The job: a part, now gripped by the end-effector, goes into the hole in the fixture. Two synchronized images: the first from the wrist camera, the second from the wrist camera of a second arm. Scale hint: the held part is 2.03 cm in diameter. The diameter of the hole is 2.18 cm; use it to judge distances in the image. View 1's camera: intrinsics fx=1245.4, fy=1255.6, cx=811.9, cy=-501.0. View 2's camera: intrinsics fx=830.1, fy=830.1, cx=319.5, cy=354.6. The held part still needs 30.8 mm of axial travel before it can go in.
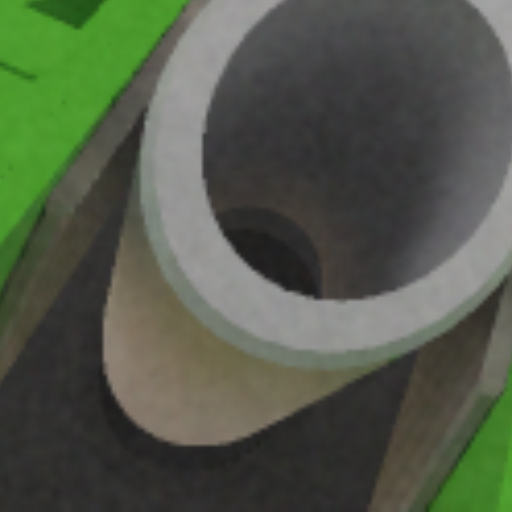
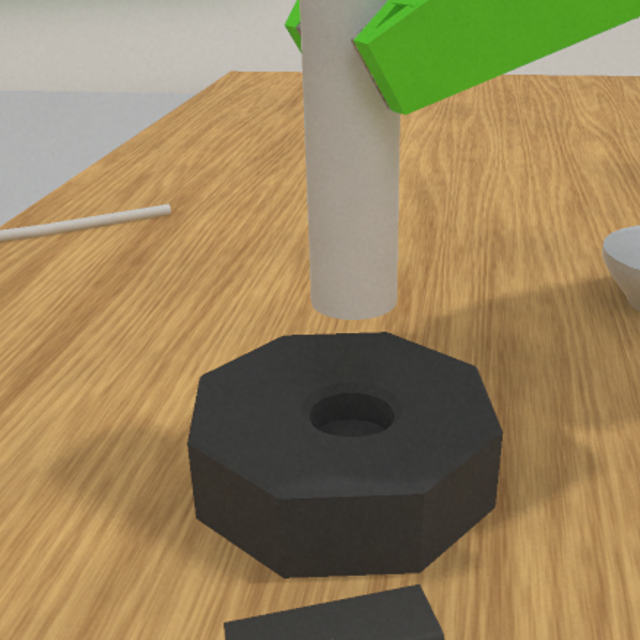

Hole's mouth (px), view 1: (216, 343)
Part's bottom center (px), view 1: (232, 303)
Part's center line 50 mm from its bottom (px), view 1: (312, 196)
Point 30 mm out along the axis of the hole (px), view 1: (244, 310)
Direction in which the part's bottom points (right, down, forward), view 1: [-0.42, 0.58, 0.70]
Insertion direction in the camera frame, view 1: [-0.42, 0.57, 0.71]
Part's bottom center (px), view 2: (354, 300)
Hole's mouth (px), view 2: (351, 408)
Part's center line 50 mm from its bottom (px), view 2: (351, 81)
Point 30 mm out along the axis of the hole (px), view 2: (351, 301)
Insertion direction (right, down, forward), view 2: [0.02, 0.88, 0.48]
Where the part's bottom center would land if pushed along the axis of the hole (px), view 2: (354, 410)
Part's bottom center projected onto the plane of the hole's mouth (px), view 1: (206, 337)
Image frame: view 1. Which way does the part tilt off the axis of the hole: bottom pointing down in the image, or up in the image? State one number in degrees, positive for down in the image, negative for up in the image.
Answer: +1
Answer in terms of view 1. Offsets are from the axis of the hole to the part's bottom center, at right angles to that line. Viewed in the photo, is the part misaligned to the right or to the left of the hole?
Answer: Left
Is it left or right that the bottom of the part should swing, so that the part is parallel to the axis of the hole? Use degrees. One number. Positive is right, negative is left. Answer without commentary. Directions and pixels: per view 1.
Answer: 0
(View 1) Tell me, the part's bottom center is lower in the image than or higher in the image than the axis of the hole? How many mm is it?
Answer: Higher, 0.4 mm
